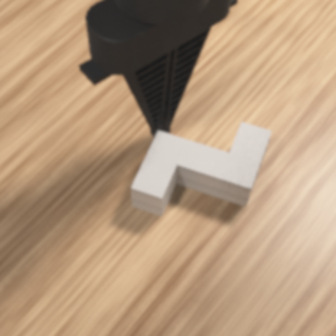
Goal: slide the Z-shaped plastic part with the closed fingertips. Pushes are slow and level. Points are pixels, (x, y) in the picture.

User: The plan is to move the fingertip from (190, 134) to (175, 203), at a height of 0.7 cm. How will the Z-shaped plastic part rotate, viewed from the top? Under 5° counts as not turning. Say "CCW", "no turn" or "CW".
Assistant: CCW

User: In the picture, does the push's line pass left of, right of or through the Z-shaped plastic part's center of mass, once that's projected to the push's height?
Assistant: Left of it

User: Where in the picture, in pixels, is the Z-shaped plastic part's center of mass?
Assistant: (202, 168)

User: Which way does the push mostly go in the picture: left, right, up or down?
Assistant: down
